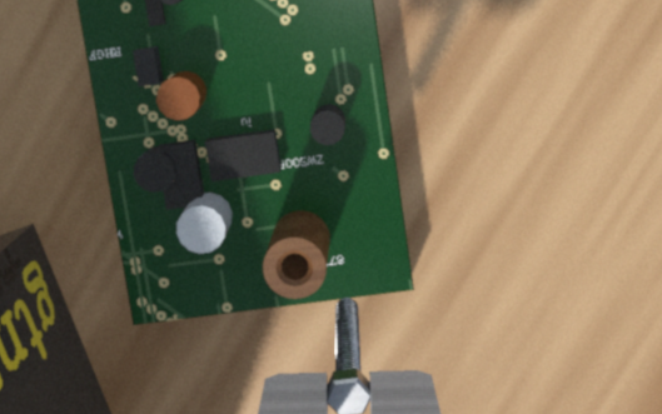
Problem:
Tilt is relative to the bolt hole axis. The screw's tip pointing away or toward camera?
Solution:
toward

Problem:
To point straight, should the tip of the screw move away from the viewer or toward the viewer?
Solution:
away

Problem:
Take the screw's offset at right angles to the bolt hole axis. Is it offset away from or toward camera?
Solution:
Away

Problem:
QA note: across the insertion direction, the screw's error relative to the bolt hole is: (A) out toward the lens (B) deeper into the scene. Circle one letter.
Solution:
B

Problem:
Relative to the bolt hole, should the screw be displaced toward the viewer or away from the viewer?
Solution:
Toward the viewer

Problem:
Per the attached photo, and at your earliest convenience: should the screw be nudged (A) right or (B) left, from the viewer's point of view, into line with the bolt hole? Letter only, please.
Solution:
B

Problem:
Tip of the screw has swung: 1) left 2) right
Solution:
1
